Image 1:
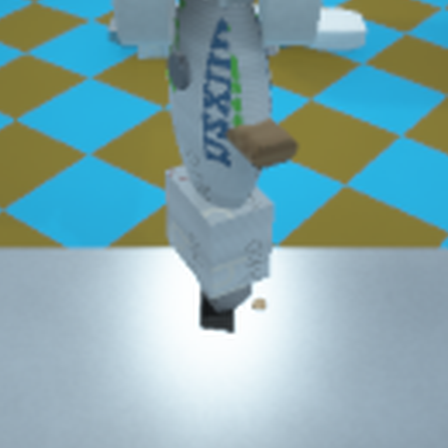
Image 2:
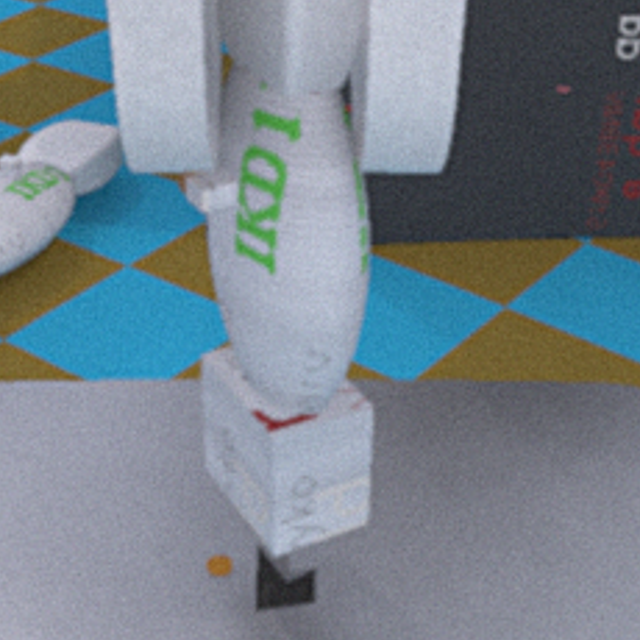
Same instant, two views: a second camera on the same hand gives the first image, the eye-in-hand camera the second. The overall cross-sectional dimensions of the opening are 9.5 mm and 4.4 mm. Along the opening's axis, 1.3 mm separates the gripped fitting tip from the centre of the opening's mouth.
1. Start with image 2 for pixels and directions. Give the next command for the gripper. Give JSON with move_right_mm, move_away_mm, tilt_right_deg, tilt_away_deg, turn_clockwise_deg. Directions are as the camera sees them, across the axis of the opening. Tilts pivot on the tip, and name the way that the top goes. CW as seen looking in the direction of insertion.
{"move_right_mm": 0.1, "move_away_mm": 0.1, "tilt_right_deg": 0, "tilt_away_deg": 0, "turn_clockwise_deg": 28}
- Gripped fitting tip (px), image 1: [217, 297]
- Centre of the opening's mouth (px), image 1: [217, 305]
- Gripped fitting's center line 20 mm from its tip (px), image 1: [218, 155]
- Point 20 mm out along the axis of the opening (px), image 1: [217, 166]
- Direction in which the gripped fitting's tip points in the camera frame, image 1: [0.00, 0.73, 0.68]
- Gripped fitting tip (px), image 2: [285, 555]
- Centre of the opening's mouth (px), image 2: [285, 567]
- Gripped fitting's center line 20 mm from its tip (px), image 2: [284, 329]
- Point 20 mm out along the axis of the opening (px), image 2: [285, 345]
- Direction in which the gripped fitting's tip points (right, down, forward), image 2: [0.00, 0.73, 0.68]
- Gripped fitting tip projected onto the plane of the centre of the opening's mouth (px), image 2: [285, 568]
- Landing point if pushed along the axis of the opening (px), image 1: [217, 305]
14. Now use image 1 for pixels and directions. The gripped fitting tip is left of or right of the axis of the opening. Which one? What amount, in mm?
0 mm
